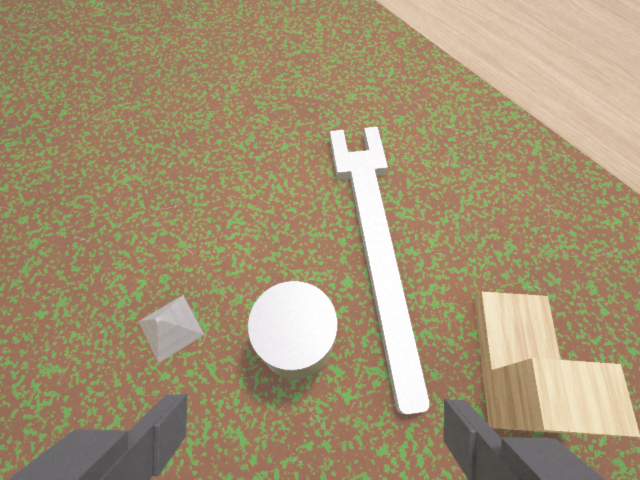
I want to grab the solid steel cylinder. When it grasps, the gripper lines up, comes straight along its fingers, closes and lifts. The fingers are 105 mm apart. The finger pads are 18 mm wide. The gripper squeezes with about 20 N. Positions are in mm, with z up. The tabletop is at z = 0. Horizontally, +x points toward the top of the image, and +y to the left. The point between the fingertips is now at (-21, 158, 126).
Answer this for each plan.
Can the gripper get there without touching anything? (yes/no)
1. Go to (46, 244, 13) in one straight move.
no
